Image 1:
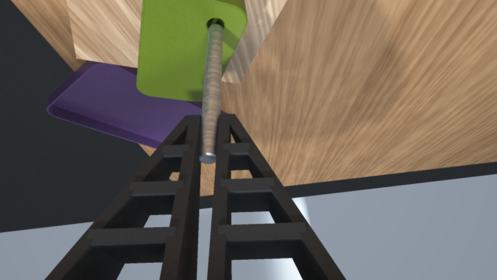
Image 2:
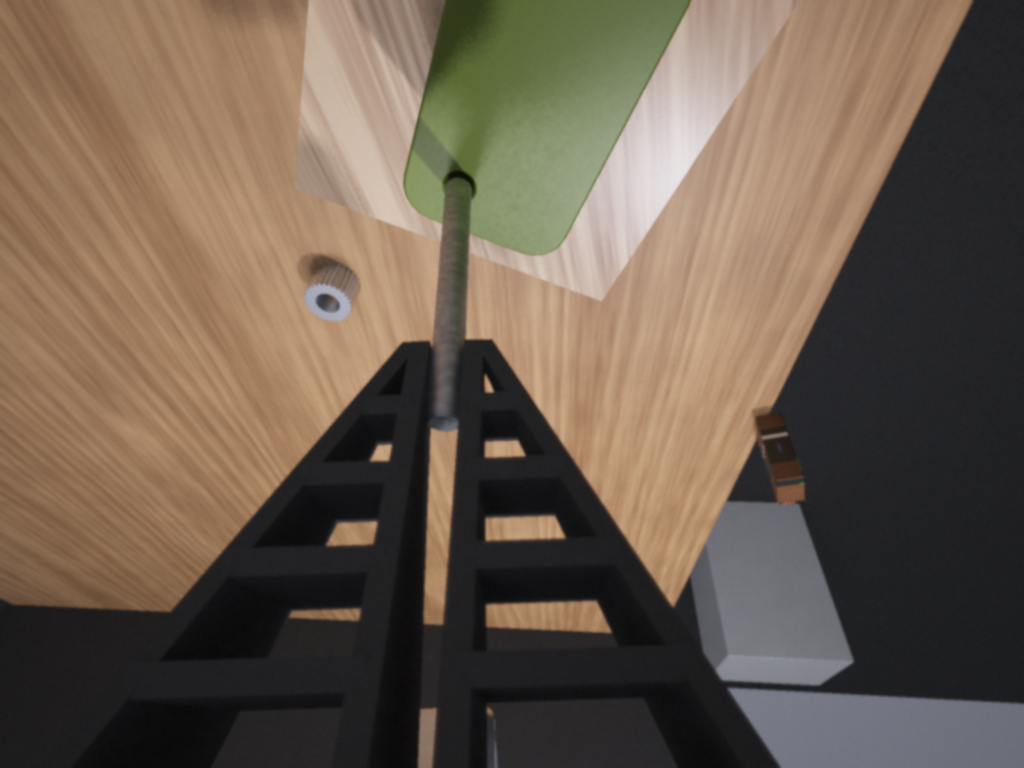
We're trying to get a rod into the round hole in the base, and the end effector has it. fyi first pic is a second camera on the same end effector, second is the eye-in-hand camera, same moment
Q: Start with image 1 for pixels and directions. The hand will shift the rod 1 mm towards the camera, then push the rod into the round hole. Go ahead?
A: No. Tilt the rod's back end 5 degrees right and 8 degrees away from the camera, pivoting on its tip. Then make that move, and guide it straight in.
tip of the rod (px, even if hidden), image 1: (216, 29)
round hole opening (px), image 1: (215, 25)
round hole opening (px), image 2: (459, 187)
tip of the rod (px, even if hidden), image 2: (458, 188)
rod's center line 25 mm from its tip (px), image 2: (453, 266)
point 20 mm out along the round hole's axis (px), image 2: (446, 234)
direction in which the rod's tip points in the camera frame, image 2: [-0.03, -0.83, 0.56]
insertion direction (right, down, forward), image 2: [0.06, -0.73, 0.68]
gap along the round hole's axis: 2 mm
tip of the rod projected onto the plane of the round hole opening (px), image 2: (459, 185)
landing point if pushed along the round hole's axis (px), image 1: (215, 26)
